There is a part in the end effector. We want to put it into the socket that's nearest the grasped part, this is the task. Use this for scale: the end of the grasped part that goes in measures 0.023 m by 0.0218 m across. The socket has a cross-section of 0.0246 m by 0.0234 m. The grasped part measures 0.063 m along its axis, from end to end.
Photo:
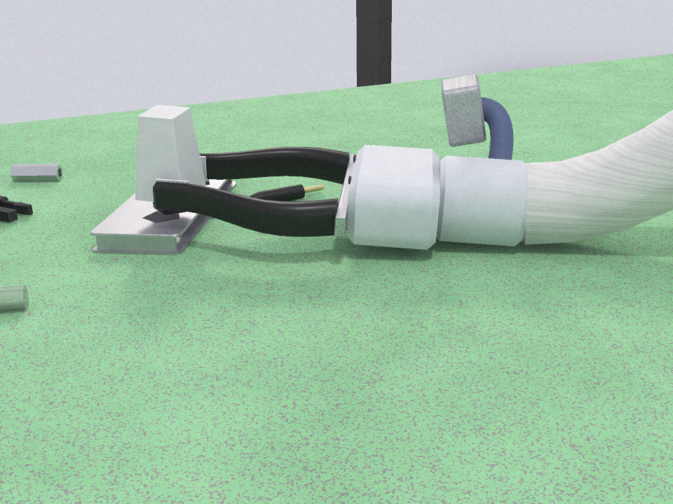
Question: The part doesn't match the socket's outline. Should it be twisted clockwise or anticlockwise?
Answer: anticlockwise
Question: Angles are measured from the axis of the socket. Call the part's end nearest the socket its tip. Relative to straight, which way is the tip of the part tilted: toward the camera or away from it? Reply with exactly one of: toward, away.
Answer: away
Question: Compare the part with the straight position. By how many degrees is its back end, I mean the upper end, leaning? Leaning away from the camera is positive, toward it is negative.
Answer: -5°
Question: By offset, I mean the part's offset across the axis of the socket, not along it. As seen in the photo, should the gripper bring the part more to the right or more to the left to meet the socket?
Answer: It should bring it more to the left.
